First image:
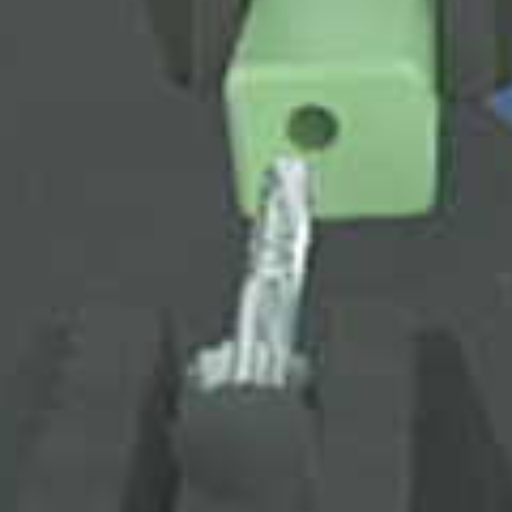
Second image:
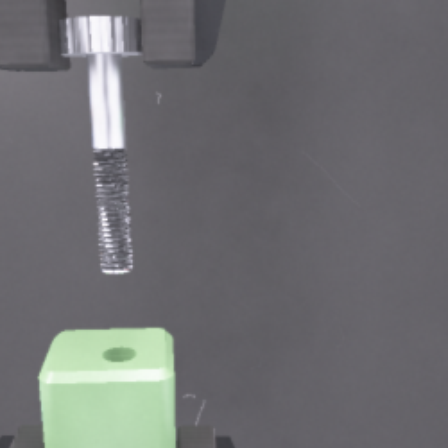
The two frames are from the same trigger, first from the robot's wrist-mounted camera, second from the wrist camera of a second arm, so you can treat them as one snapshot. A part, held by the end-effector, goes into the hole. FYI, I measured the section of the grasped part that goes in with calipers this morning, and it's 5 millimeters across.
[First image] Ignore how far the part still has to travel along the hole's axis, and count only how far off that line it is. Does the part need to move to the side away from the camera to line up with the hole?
Yes
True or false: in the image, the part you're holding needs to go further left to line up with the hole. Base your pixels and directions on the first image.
False
